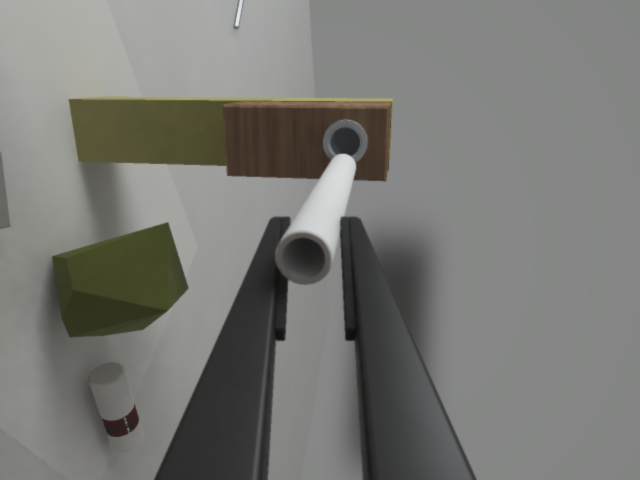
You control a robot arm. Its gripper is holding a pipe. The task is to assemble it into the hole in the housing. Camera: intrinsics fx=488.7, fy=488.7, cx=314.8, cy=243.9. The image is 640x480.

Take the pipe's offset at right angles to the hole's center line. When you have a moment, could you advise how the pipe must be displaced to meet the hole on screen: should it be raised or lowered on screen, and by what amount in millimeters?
Raised, 10.2 mm

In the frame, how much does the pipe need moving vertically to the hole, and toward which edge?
10.2 mm, toward the top edge

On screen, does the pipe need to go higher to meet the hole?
Yes

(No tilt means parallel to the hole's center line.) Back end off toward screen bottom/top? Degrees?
Toward screen top, 2°

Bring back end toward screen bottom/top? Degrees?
Toward screen bottom, 2°

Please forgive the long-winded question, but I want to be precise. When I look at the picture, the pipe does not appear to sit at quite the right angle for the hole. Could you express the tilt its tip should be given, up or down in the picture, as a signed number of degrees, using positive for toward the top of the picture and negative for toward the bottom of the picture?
+2°

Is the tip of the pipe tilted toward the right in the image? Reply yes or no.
no

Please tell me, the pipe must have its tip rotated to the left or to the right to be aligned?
To the right.

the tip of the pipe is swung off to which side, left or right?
left
